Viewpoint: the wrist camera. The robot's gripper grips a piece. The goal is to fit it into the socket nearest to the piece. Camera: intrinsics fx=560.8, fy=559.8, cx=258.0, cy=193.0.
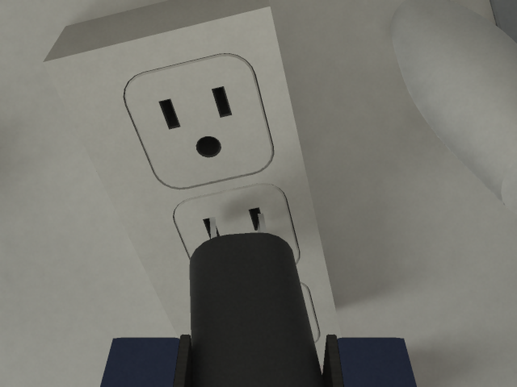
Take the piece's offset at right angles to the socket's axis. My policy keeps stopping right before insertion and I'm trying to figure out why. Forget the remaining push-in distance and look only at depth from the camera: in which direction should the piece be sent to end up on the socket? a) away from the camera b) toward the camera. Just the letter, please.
a
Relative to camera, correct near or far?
Far
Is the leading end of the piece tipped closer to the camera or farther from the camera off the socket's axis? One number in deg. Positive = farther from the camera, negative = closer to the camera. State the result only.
-1
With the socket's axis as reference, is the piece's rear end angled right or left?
right
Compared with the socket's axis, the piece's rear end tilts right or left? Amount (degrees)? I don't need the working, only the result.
right, 3 degrees
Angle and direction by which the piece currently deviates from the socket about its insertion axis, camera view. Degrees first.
13° clockwise
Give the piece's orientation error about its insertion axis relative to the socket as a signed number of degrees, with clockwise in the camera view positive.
13°
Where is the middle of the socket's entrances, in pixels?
x=238, y=237
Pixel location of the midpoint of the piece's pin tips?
x=237, y=237
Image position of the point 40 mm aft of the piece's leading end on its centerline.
x=252, y=360
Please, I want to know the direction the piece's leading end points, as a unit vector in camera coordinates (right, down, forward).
[-0.11, -0.60, 0.79]
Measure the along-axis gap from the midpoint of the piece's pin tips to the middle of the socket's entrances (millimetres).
2.3 mm
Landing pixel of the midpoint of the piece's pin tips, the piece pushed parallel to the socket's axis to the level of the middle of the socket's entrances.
x=236, y=232
